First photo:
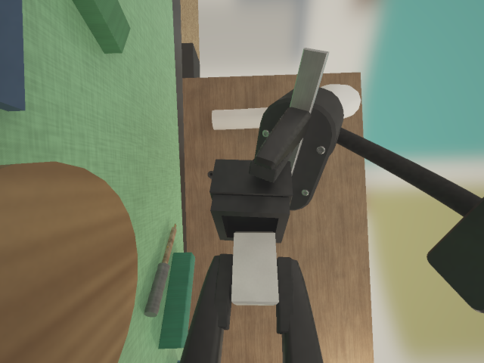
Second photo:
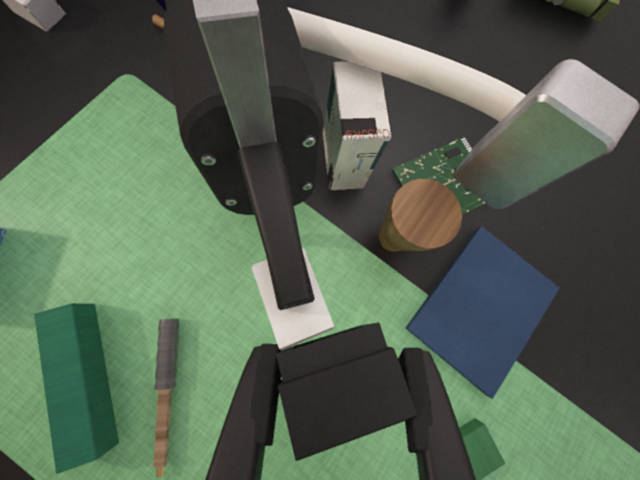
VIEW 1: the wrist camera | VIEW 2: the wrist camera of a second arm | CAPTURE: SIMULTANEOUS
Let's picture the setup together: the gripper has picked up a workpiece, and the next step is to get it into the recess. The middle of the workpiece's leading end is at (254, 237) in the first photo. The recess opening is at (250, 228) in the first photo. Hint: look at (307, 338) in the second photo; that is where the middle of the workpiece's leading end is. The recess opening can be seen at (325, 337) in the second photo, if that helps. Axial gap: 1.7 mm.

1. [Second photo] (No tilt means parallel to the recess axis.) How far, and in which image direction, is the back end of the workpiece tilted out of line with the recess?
5° to the left

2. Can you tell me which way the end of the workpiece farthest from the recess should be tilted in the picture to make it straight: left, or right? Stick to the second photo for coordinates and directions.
Right

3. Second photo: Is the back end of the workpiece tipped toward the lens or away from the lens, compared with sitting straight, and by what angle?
Toward the lens, 3°

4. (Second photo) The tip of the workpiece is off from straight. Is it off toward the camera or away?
away

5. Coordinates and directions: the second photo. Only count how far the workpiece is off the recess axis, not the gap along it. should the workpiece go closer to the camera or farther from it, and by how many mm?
farther from the camera, 2.5 mm
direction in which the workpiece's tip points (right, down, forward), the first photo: [0.01, -0.87, 0.49]
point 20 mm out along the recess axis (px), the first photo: (247, 270)

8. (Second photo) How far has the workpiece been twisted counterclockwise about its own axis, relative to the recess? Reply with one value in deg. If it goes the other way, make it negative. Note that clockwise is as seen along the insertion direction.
0
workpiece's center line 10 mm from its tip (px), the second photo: (297, 311)
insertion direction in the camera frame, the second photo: [0.28, 0.93, -0.25]

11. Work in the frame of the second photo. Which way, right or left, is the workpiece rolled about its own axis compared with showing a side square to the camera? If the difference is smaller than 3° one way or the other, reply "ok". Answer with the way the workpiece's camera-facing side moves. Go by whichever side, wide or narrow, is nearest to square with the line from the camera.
ok
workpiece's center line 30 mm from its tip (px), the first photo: (254, 303)
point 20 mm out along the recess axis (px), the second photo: (310, 285)
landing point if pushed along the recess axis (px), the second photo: (308, 342)
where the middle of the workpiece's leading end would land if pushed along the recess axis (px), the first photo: (254, 234)
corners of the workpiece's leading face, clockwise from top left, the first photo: (235, 231), (273, 231), (270, 242), (238, 242)
